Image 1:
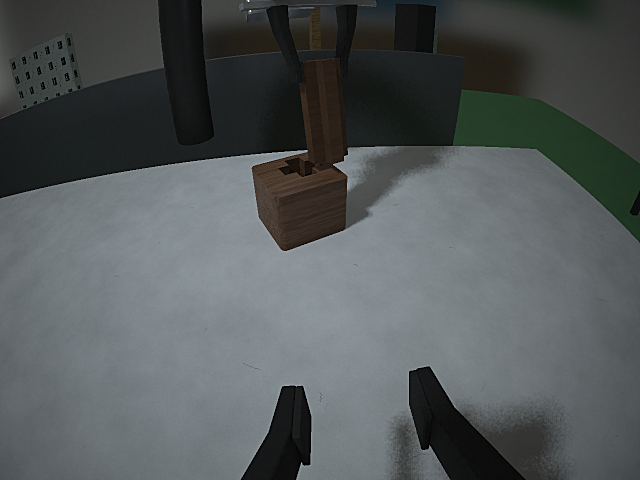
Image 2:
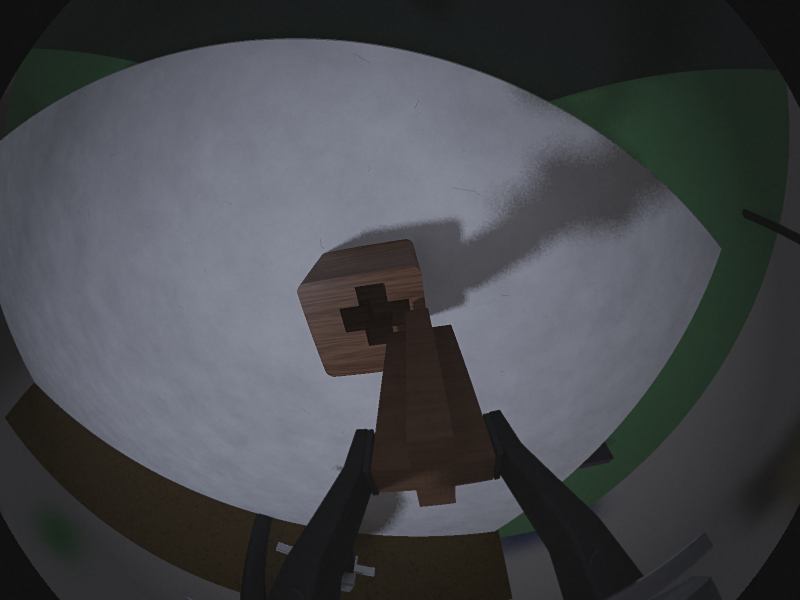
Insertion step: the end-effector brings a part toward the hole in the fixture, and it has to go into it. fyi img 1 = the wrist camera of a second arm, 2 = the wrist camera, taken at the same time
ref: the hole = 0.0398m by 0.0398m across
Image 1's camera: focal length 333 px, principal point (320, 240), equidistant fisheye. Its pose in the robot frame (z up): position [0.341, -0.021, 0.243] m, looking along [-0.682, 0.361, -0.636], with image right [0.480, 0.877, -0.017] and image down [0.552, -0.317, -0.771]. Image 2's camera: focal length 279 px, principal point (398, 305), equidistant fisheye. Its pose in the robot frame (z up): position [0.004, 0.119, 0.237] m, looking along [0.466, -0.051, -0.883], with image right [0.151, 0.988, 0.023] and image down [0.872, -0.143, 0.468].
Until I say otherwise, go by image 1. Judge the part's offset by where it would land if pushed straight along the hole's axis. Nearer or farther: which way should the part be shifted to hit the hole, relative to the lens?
Farther
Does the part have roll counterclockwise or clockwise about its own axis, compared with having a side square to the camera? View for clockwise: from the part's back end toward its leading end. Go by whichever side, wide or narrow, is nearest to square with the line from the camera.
Counterclockwise
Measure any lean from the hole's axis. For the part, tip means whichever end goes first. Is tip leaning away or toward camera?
toward
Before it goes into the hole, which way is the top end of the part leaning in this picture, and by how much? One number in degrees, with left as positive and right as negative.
5°
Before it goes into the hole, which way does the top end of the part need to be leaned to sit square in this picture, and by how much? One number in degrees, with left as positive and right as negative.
-5°
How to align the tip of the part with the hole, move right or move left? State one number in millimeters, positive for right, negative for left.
-26.8
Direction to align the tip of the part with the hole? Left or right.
Left
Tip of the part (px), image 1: (328, 157)
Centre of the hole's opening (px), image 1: (300, 166)
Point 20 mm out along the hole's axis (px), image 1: (299, 147)
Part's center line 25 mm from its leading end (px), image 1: (326, 132)
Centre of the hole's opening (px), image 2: (376, 316)
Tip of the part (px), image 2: (420, 338)
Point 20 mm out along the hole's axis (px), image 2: (374, 335)
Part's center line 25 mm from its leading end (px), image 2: (423, 361)
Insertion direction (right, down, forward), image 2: [-0.02, -0.47, 0.88]
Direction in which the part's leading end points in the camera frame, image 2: [0.02, -0.35, 0.94]
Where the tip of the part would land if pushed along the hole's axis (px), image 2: (419, 329)
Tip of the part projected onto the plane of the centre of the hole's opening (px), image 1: (328, 166)
